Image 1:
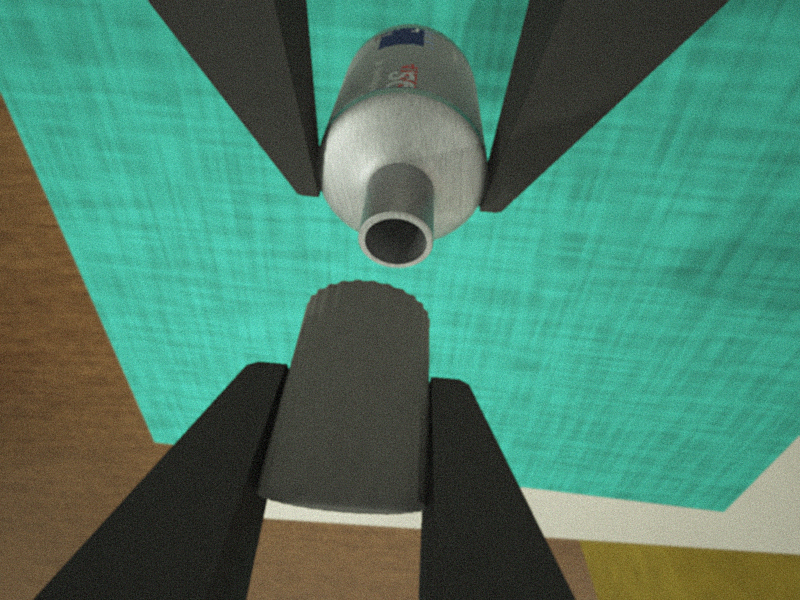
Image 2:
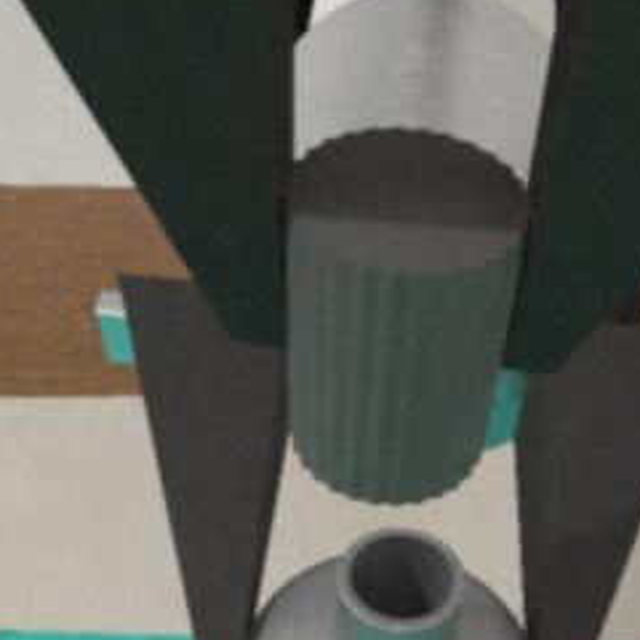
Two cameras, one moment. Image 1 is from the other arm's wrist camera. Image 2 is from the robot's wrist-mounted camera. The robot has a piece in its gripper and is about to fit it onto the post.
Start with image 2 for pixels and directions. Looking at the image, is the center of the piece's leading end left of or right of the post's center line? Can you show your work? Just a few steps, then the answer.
Leading end at (387, 432), post at (401, 575)
Gap along the axis ≈ 23.7 mm
Pushed straight on, it lands at (376, 557)
Its miss has a component of 27.1 px left
Scale that way ≈ 7.31 px/mm
Offset = 27.1 / 7.31 = 3.7 mm
So: left

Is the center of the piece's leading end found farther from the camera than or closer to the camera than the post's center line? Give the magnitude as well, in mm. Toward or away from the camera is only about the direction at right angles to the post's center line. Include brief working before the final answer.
Image 2: leading end at (387, 432), post at (401, 575)
Image 1: leading end at (368, 319), post at (395, 242)
Let g be the gap along the axis, d the offset away from image 2's camera, and s the offset to the right in image 2
s ≈ -3.7 mm
In image 2 it looks 16.3 mm out along the axis: 0.6 g + 0.8 d + 0.02 s = 16.3
In image 1 it looks 14.4 mm out along the axis: 0.69 g - 0.72 d + 0.01 s = 14.4
Solving: g = 23.7 mm, d = 2.7 mm
So: farther, 2.7 mm
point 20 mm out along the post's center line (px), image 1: (388, 313)
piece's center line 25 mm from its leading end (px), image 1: (348, 464)
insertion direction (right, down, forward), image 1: [0.06, -0.79, 0.61]
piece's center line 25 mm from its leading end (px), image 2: (404, 242)
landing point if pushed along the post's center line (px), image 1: (380, 232)
